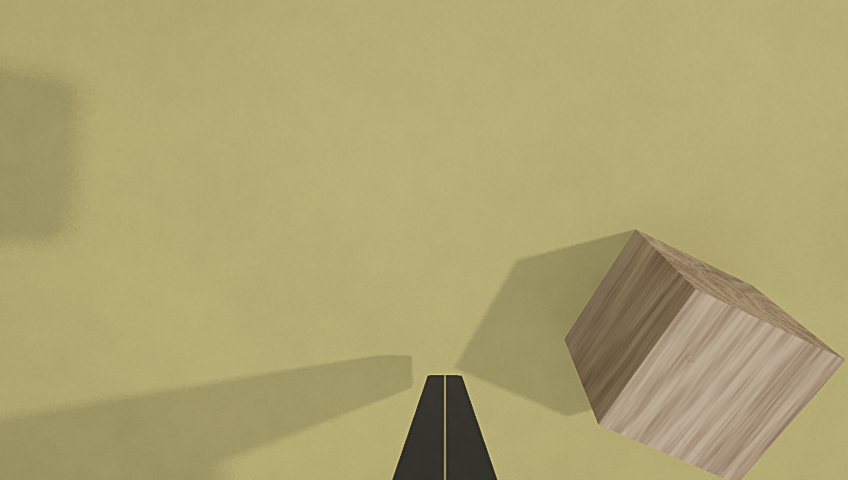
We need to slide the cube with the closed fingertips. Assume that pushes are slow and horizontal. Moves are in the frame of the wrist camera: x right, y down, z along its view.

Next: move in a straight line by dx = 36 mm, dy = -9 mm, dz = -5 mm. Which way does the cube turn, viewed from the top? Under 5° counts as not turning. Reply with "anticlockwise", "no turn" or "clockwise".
no turn

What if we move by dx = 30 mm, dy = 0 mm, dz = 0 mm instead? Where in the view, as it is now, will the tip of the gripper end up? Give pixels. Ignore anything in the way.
(571, 389)
